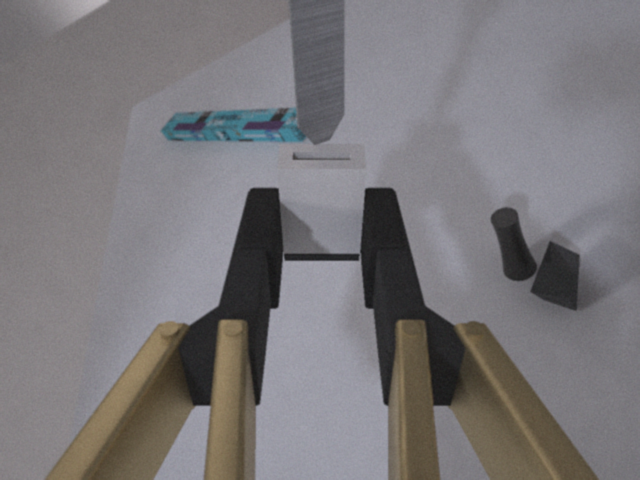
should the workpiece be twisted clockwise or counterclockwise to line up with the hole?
clockwise
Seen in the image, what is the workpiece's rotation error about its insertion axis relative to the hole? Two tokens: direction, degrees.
anticlockwise 27
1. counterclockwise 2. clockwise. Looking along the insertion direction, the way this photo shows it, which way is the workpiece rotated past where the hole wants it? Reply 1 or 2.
1
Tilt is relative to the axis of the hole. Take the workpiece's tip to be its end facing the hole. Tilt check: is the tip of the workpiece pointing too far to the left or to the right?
right
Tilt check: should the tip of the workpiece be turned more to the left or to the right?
left
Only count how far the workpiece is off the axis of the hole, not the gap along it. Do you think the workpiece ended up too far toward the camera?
No
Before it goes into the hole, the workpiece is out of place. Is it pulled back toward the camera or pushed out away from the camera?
Pushed out
